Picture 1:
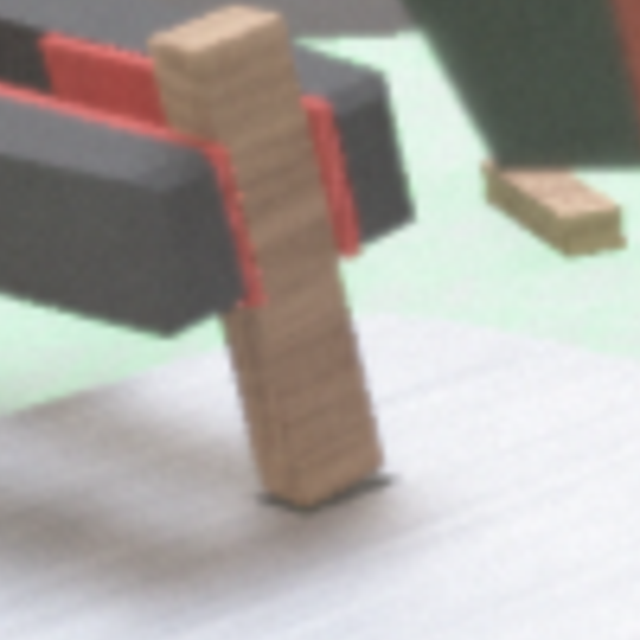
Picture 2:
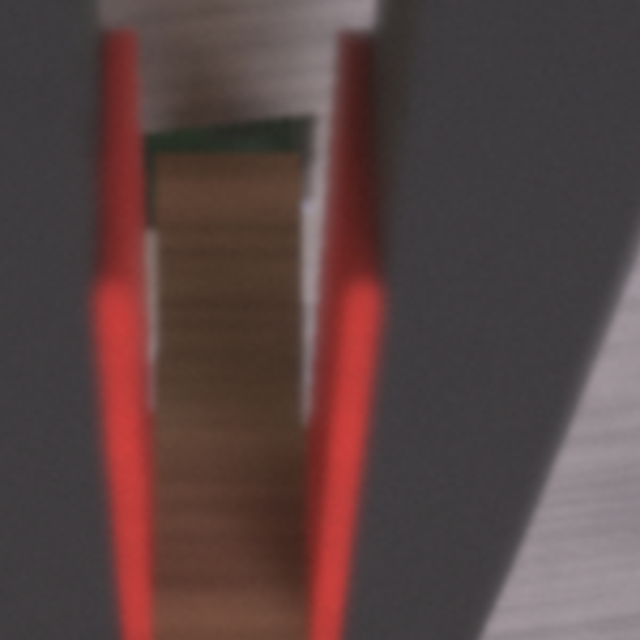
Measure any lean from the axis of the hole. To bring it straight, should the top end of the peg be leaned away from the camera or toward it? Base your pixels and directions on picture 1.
Lean it 7.9 degrees away from the camera.
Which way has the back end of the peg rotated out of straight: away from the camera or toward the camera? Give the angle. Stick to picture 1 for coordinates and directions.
Toward the camera, 7.9°
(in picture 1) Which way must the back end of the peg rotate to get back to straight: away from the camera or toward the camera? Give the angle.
Away from the camera, 7.9°
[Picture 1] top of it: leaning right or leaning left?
left
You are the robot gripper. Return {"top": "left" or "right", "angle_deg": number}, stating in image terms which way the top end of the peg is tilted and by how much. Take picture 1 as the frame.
{"top": "left", "angle_deg": 4.9}
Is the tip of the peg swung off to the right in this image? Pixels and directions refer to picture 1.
Yes.
